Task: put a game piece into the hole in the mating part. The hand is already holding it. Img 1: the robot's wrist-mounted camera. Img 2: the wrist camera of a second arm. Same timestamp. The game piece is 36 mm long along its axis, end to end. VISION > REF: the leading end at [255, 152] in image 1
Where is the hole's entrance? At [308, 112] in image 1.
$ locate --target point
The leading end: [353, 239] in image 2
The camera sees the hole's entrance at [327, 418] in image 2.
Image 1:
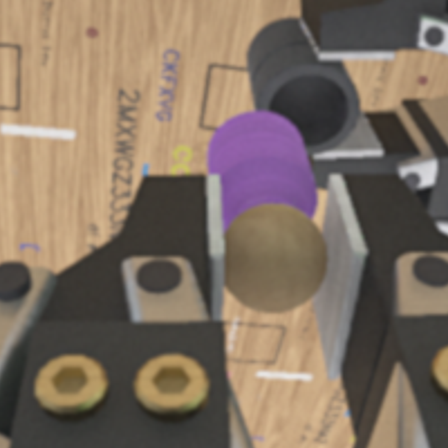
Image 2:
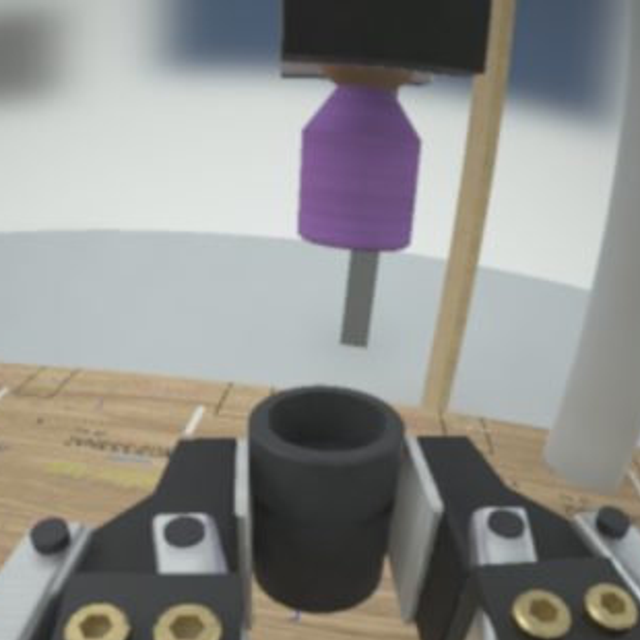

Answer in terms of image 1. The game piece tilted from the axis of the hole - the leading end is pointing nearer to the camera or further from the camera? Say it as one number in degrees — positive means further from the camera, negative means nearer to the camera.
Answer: 2
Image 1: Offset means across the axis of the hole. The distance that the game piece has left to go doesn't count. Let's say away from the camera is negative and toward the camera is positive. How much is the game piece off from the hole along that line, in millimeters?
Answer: +7.3 mm
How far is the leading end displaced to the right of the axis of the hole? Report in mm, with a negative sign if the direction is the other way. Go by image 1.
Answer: -11.6
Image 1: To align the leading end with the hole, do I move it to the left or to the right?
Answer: Right
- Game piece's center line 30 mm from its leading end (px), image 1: [273, 264]
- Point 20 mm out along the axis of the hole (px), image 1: [325, 163]
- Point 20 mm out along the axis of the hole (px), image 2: [333, 281]
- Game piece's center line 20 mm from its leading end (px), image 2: [364, 105]
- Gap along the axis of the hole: 22.8 mm
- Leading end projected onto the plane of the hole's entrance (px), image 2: [345, 379]
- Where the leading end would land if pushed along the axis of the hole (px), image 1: [246, 94]
